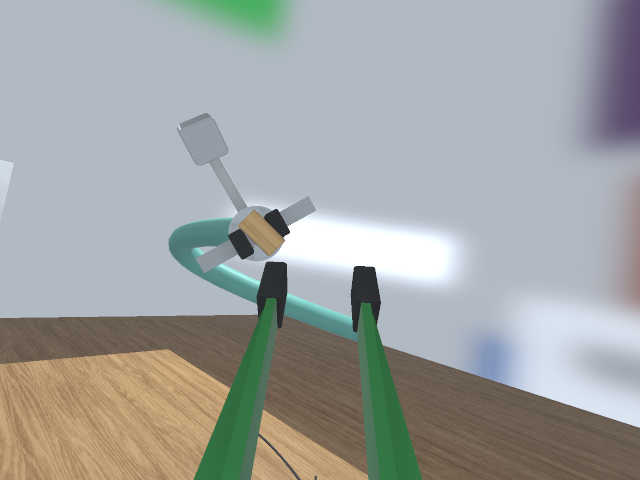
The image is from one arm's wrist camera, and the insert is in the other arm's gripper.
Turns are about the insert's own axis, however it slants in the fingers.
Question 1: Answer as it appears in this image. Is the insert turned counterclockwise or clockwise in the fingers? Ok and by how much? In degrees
Counterclockwise, 16 degrees
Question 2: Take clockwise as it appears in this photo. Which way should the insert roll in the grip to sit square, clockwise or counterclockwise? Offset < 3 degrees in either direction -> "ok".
Clockwise
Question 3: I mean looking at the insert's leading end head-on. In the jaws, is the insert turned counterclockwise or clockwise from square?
Counterclockwise
